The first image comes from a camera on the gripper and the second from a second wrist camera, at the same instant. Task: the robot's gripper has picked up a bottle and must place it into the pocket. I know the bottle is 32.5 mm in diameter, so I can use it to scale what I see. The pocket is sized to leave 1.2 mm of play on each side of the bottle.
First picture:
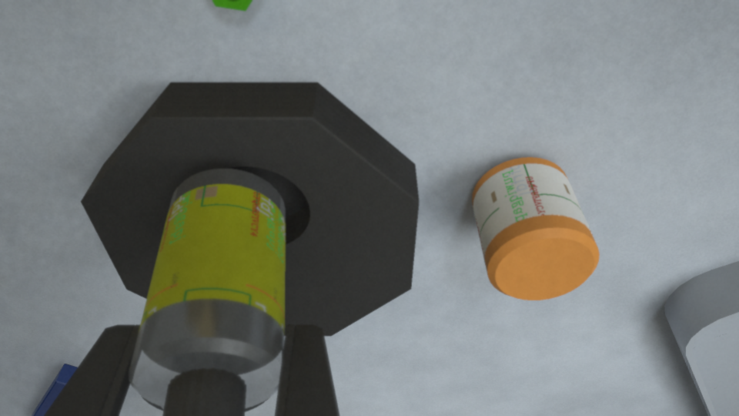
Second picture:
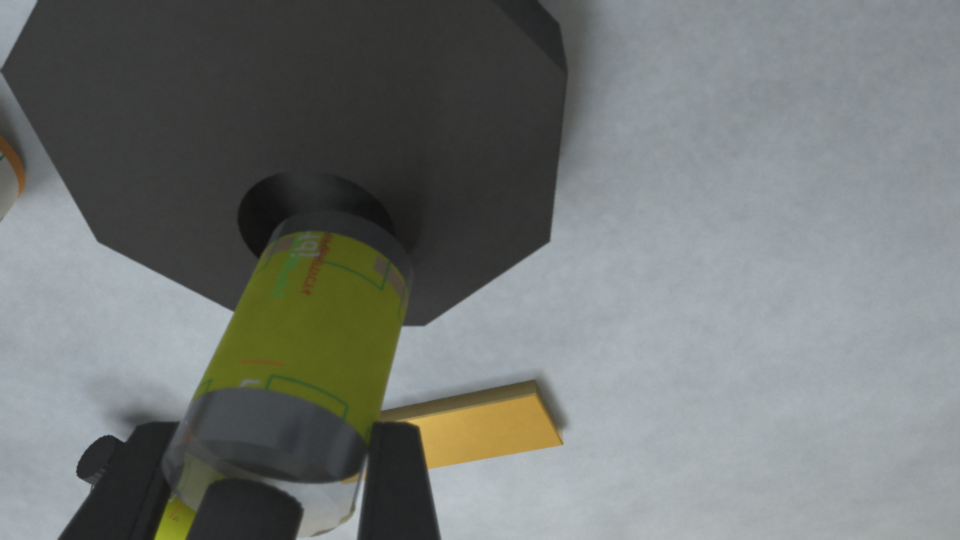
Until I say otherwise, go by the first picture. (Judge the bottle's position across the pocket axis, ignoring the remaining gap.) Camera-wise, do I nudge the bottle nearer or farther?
farther
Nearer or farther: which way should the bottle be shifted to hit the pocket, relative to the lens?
Farther
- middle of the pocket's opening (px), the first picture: (253, 210)
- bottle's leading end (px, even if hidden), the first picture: (229, 207)
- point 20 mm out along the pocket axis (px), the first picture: (241, 259)
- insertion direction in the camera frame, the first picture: [0.00, -0.68, 0.73]
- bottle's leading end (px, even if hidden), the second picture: (344, 259)
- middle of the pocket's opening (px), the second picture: (317, 232)
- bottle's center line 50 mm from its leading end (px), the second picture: (270, 461)
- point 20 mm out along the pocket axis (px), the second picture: (300, 299)
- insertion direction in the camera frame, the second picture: [0.00, -0.72, 0.70]
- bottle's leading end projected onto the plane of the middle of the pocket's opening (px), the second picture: (346, 248)
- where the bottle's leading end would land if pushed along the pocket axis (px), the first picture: (232, 199)
